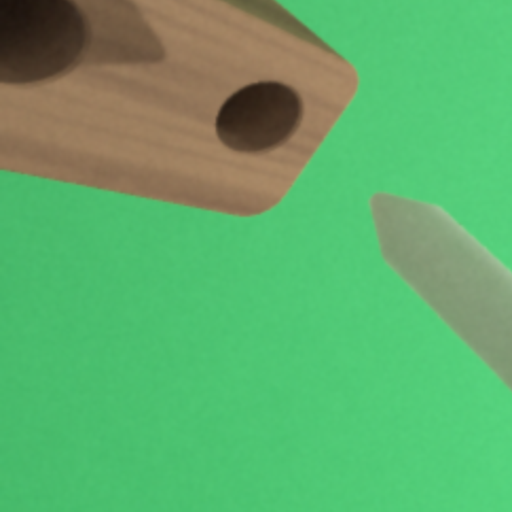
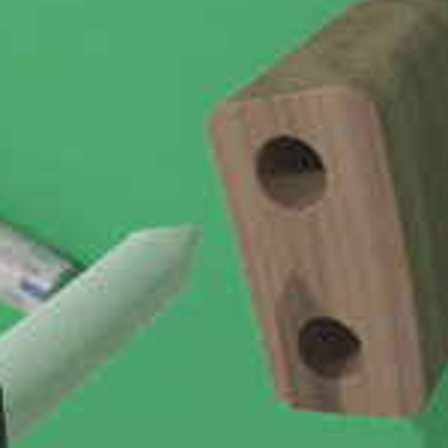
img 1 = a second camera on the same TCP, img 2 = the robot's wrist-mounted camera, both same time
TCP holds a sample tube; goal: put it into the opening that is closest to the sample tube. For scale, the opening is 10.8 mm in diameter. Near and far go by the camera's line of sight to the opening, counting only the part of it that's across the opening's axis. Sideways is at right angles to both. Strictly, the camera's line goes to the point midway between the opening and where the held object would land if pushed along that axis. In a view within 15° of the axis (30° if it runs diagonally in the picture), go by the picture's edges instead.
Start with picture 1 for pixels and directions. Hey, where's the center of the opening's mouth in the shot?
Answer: (260, 119)
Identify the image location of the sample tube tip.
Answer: (377, 199)
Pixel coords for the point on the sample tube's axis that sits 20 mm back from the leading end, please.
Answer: (479, 298)
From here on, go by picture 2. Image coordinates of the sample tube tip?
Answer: (191, 233)
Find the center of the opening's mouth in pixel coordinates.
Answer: (290, 175)
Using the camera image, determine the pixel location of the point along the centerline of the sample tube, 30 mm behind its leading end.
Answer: (29, 371)
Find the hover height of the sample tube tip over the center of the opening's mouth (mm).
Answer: 22.0 mm
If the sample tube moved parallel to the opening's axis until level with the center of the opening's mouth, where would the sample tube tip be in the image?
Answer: (271, 161)
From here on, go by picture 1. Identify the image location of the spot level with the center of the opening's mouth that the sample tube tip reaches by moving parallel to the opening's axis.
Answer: (284, 110)
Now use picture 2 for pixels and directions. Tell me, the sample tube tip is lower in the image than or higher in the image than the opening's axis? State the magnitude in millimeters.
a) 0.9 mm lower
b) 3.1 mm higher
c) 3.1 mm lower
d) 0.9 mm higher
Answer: b
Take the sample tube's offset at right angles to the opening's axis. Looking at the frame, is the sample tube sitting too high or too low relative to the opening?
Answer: Too high
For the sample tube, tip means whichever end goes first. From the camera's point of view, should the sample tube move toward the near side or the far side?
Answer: Toward the near side.
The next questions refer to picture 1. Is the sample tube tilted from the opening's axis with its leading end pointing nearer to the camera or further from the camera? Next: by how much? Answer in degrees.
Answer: 0°
